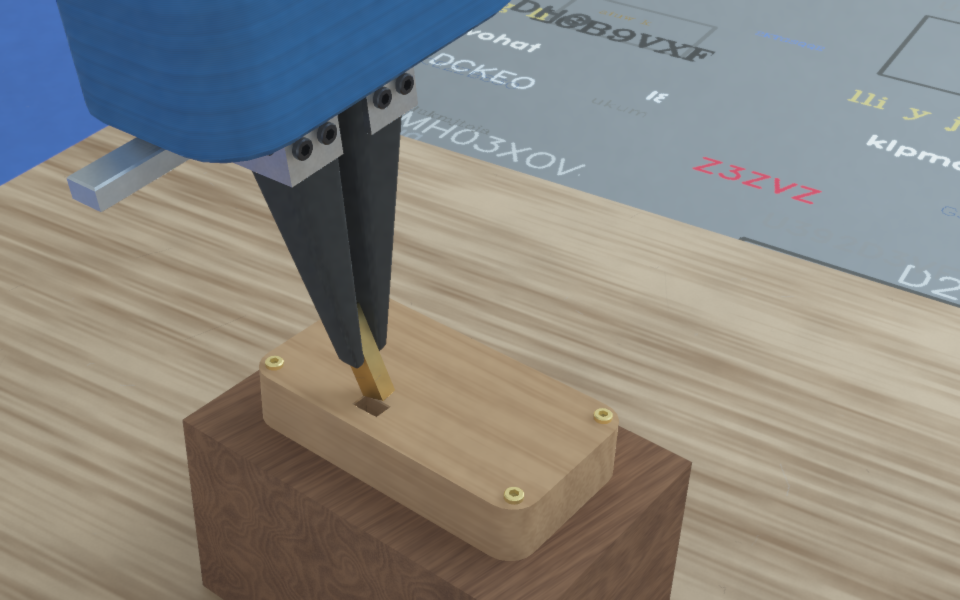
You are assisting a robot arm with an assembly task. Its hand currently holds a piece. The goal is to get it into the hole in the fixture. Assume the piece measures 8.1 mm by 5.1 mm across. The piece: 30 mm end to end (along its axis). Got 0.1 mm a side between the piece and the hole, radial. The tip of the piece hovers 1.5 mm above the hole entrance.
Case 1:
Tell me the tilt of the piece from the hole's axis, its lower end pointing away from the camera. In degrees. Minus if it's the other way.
-6

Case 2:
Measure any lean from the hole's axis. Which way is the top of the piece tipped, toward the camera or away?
away

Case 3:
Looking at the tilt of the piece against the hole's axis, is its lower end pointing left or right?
right

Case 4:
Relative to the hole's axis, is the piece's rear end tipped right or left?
left

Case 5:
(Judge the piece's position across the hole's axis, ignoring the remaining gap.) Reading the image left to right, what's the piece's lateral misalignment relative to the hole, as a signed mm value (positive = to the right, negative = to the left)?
+2.3 mm

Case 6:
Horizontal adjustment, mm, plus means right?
-2.3 mm

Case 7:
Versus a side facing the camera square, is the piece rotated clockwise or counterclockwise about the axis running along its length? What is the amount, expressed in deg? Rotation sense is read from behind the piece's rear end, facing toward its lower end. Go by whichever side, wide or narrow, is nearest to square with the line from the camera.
34° counterclockwise

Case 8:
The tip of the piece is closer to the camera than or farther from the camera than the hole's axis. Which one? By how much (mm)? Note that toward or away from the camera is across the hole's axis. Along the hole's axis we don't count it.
2.9 mm farther

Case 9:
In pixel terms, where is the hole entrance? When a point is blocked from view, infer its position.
(371, 405)

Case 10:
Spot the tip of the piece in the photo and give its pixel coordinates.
(379, 394)

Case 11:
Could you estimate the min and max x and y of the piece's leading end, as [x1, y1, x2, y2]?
[365, 387, 393, 401]

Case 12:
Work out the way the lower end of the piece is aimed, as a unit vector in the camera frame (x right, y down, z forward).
[0.30, 0.82, 0.48]

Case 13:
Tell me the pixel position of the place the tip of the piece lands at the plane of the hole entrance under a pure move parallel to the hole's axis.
(379, 398)
